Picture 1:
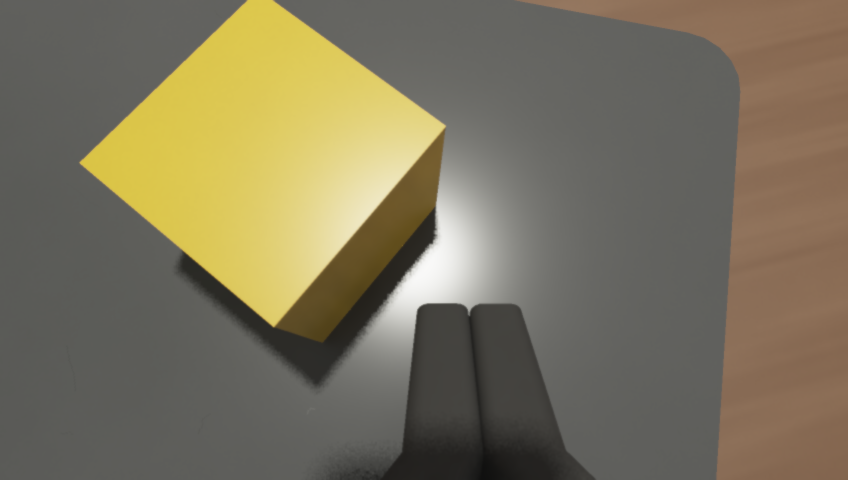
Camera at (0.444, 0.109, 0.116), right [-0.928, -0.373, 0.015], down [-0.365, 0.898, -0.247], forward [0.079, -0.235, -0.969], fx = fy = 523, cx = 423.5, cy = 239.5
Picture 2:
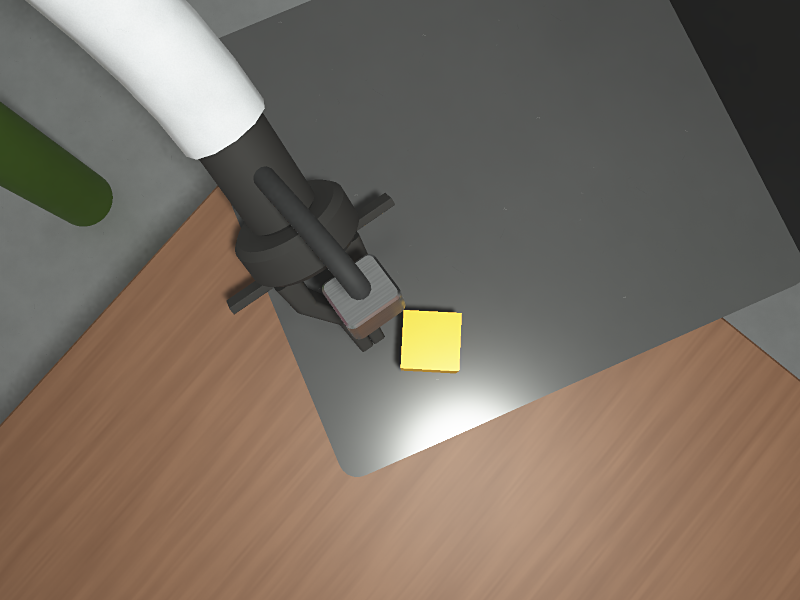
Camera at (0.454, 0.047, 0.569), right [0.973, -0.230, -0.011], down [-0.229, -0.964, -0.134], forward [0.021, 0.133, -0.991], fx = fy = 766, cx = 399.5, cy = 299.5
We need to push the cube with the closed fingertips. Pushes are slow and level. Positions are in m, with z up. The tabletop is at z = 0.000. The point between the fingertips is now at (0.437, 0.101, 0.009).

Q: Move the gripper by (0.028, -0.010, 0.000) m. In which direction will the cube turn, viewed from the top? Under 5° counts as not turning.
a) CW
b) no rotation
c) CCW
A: b

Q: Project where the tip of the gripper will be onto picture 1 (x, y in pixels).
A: (359, 249)

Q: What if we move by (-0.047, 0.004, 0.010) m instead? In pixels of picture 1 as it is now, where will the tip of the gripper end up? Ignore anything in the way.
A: (712, 470)
